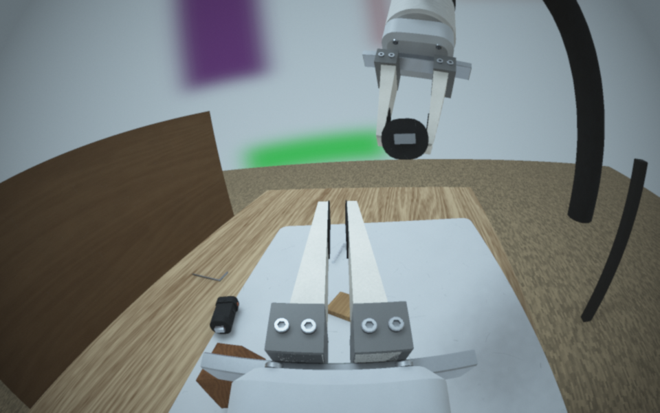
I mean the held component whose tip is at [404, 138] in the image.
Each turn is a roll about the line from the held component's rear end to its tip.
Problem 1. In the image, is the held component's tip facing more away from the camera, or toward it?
toward
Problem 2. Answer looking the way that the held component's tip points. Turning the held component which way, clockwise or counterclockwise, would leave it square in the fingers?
counterclockwise
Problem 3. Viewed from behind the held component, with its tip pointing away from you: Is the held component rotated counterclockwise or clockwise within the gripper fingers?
clockwise
